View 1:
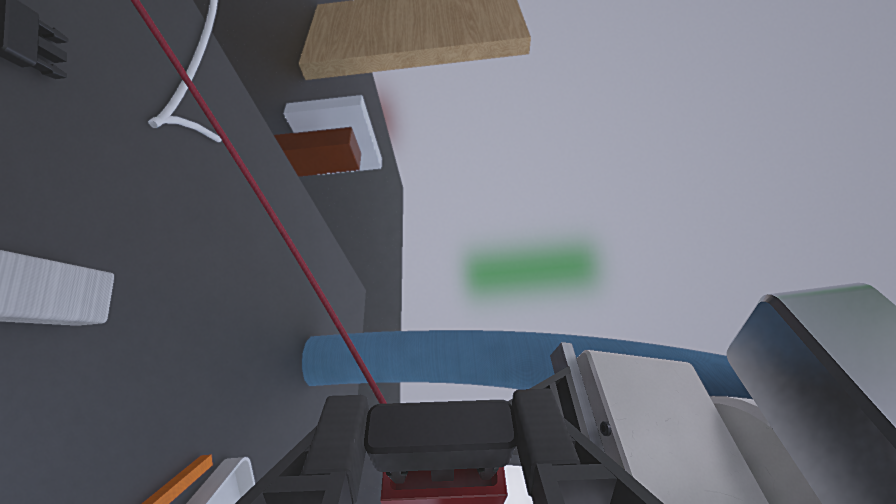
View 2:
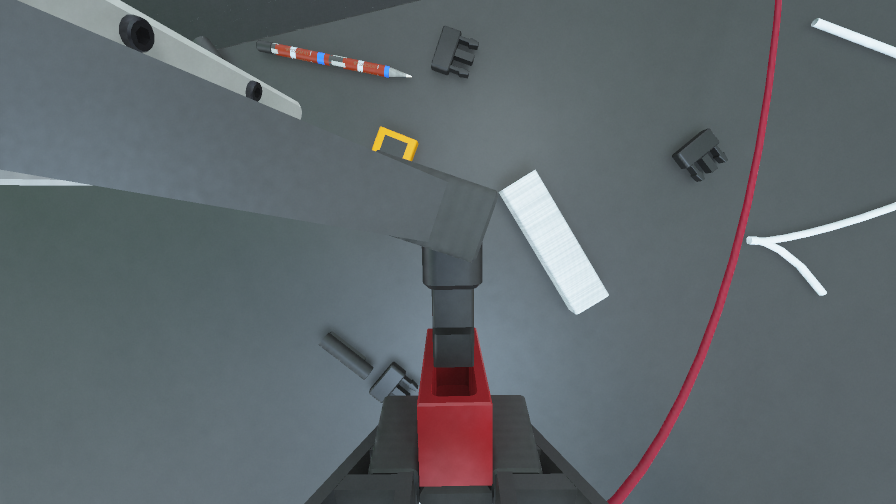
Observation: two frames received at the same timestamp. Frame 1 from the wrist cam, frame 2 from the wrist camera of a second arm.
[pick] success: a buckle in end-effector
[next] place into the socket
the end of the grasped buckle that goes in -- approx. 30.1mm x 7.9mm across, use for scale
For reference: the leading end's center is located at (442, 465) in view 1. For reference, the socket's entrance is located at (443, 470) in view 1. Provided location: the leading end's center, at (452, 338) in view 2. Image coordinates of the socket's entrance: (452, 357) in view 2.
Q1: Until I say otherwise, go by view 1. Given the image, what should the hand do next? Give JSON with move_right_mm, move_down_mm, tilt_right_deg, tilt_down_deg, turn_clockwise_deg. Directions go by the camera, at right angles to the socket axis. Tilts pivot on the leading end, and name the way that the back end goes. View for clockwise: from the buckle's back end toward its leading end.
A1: {"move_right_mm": 0.4, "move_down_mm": 0.0, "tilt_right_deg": 0, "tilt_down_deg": 0, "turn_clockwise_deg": 0}
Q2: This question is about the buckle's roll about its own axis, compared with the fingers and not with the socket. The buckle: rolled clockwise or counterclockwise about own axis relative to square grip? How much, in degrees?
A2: 0 degrees
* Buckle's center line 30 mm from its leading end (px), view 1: (441, 426)
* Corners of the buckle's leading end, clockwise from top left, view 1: (395, 452), (488, 448), (491, 479), (393, 483)
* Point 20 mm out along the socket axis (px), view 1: (443, 447)
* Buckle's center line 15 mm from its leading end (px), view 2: (451, 274)
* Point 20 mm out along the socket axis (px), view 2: (451, 272)
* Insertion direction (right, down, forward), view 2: [0.02, 0.98, 0.18]
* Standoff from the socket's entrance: 4.5 mm
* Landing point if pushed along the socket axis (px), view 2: (452, 356)
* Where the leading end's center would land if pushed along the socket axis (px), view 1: (442, 470)
